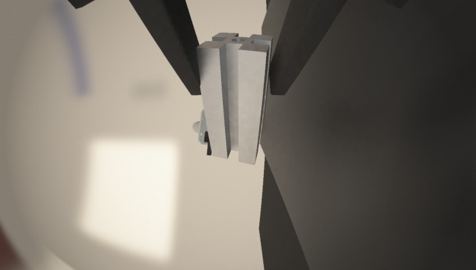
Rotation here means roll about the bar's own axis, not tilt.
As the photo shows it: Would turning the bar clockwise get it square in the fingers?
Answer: No
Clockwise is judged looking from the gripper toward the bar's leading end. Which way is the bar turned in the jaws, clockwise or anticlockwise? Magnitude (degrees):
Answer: Clockwise, 15.2°
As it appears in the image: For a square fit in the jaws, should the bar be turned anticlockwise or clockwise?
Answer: Anticlockwise
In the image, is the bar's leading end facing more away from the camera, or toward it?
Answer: Away
